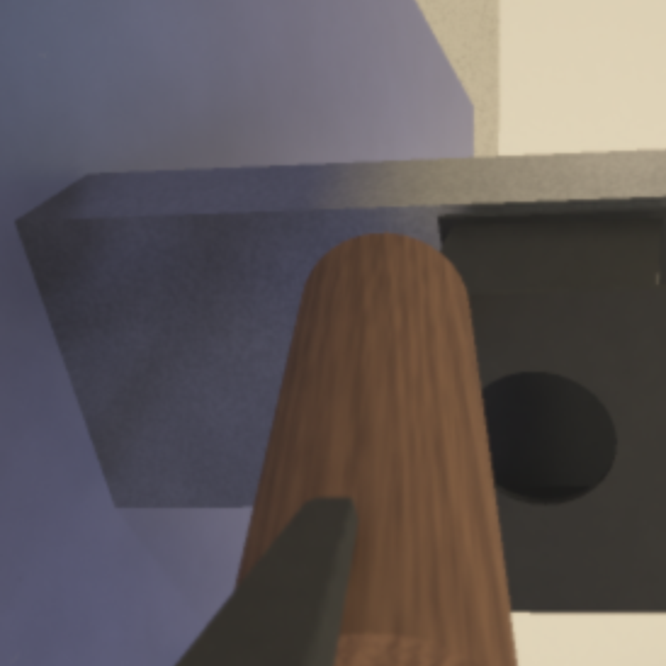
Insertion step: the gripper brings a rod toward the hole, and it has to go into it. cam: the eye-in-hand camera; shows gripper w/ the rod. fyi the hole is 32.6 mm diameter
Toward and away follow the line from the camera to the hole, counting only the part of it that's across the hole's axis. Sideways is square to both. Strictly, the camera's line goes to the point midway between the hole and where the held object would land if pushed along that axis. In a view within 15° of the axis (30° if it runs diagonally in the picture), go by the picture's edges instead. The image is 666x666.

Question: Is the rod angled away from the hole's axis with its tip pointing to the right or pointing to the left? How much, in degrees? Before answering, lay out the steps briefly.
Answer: Tip at [386, 312]
50 mm back along its center line: [380, 438]
If it were straight, that would be at [305, 451]
The difference has a component of 66.9 px to the right
At about 6.72 px/mm, that's 66.9 / 6.72 = 10.0 mm
Its back end leans asin(10.0 / 50) = 12° that way, so its tip points to the left
Answer: 12° left
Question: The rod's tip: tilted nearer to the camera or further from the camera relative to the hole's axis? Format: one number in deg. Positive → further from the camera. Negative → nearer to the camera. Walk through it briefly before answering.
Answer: If it were straight, the rod would be seen about 29° from end-on
It's seen about 22° from end-on
Its back end leans 29 - 22 = 7° nearer to the camera, so its tip points further from the camera
Answer: 7
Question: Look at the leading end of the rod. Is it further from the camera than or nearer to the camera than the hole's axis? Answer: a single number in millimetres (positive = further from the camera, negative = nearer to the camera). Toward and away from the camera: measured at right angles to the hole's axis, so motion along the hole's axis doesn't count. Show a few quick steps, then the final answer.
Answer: Tip at [386, 312], hole at [538, 440]
Gap along the axis ≈ 5.1 mm
Pushed straight in, it lands at [392, 301]
Its miss has a component of 77.4 px nearer to the camera
Scale that way ≈ 4.28 px/mm
Offset = 77.4 / 4.28 = 18.1 mm
Answer: -18.1
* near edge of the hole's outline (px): [566, 377]
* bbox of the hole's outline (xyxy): [461, 371, 616, 504]
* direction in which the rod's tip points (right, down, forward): [-0.15, -0.47, 0.87]
